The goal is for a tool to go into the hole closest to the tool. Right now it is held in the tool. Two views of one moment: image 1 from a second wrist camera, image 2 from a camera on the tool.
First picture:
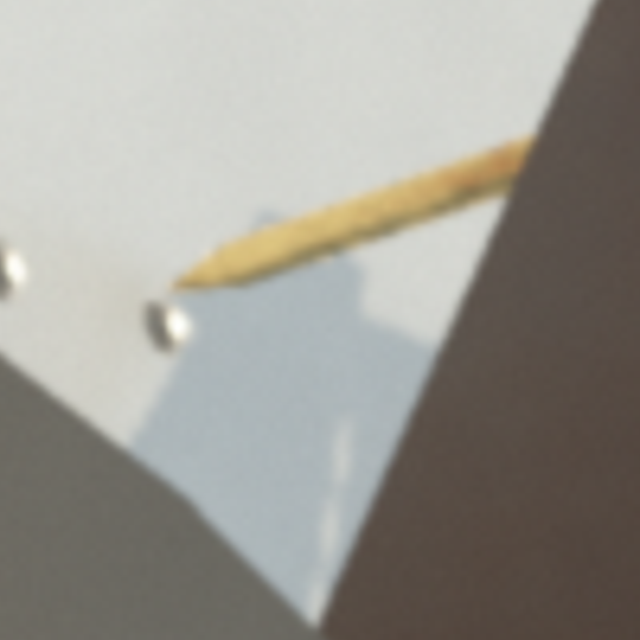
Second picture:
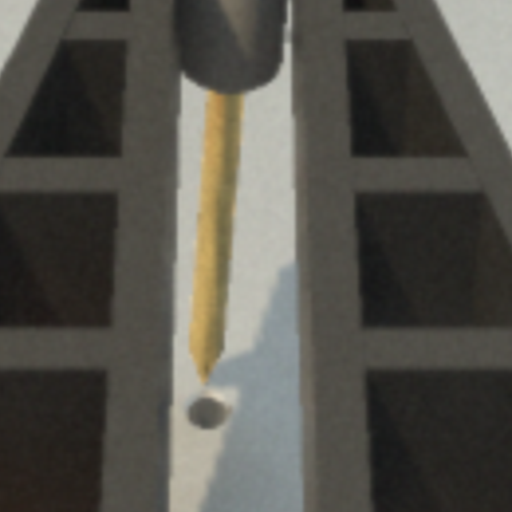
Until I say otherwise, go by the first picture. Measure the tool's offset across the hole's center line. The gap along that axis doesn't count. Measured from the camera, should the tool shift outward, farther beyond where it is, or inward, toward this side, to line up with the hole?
Inward
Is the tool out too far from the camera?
Yes
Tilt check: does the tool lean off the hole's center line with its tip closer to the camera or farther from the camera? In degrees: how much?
Closer, 1.7 degrees
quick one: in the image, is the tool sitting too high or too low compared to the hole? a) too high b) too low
a
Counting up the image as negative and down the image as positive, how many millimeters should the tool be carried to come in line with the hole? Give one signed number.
+1.6 mm
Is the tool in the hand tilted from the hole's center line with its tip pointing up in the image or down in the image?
Up
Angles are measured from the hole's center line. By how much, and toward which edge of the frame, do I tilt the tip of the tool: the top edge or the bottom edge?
1.6° toward the bottom edge
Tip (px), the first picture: (171, 287)
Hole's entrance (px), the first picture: (163, 325)
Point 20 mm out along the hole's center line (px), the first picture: (521, 188)
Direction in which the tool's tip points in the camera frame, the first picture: [-0.91, 0.34, 0.24]
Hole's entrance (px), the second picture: (207, 409)
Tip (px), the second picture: (203, 382)
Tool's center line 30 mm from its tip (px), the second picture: (228, 54)
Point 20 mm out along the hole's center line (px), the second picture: (211, 200)
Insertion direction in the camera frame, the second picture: [-0.02, 0.80, 0.60]
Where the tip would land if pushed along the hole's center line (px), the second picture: (203, 383)
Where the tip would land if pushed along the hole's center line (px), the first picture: (168, 288)
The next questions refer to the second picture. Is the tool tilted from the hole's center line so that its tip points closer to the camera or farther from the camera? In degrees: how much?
Closer, 0.4 degrees
